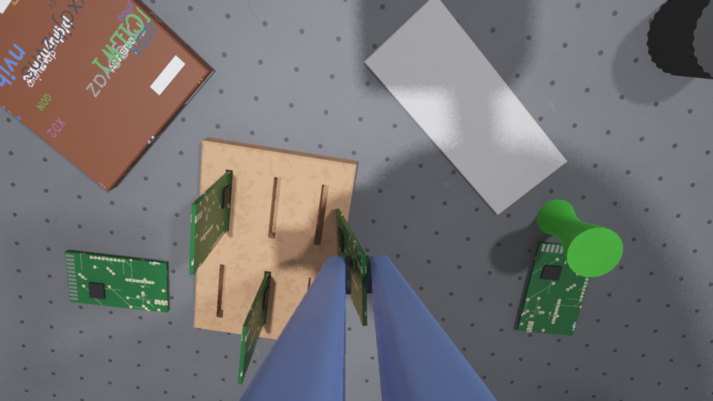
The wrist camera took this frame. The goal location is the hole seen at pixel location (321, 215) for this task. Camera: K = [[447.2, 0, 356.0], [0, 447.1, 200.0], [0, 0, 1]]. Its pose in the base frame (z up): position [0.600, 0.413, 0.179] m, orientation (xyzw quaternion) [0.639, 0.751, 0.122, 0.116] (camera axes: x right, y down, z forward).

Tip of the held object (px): [338, 237]
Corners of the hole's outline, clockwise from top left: [322, 184], [329, 185], [320, 245], [313, 244]
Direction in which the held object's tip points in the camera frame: [-0.22, -0.31, 0.93]
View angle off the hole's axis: 22°
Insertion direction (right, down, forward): [0.02, -0.33, 0.94]
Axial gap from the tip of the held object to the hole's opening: 3.0 mm
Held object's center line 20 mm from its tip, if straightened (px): [335, 259]
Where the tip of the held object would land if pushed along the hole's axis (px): [338, 234]
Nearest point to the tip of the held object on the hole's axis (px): [320, 218]
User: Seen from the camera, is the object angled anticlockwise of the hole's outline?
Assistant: Yes
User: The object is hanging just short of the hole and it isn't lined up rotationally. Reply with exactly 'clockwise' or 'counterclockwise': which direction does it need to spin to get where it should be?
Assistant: clockwise
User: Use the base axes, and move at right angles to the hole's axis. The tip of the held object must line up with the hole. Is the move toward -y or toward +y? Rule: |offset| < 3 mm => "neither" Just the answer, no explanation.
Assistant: -y
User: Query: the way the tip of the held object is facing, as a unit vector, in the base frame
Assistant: [0.06, -0.24, -0.97]
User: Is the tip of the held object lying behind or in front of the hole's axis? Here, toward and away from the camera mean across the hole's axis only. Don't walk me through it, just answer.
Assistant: Behind
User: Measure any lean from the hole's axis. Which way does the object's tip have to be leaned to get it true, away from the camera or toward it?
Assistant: Toward
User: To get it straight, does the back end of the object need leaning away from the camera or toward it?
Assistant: Away from the camera
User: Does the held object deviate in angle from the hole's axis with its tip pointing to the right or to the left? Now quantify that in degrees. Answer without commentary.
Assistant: 13° left
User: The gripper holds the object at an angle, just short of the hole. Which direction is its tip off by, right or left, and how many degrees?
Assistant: Left, 13 degrees
